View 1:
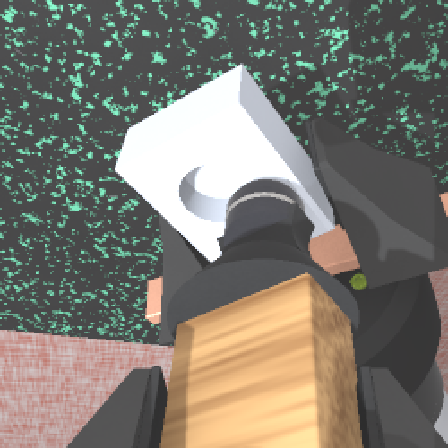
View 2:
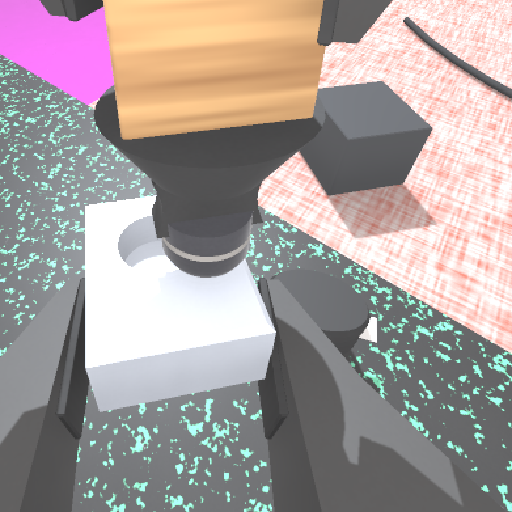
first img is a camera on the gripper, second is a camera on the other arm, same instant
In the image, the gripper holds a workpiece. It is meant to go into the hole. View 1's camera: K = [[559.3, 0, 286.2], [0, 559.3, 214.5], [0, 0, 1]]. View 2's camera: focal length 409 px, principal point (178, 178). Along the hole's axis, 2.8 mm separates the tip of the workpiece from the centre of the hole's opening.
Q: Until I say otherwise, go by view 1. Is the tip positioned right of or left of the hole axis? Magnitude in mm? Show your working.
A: Tip at (265, 205), hole at (217, 194)
Gap along the axis ≈ 2.8 mm
Pushed straight in, it lands at (265, 197)
Its miss has a component of 48.0 px right
Scale that way ≈ 4.31 px/mm
Offset = 48.0 / 4.31 = 11.1 mm
=> 11.1 mm right

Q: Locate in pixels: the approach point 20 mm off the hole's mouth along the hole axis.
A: (210, 258)

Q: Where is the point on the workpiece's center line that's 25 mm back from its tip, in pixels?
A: (264, 290)

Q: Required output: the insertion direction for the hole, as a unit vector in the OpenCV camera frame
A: [-0.02, -0.68, 0.73]

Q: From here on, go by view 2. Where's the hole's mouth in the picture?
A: (158, 241)

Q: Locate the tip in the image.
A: (205, 247)

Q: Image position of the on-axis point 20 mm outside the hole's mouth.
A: (152, 167)

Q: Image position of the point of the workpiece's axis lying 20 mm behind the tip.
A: (206, 169)

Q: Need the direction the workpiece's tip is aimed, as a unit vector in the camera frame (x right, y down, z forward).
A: [0.03, 0.80, 0.60]

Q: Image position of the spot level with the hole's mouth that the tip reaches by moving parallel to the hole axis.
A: (205, 257)

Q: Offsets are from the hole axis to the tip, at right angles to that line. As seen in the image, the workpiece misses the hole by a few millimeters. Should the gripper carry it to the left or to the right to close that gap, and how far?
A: To the left, 10.0 mm

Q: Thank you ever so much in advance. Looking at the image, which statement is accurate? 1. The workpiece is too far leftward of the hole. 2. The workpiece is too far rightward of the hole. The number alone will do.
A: 2
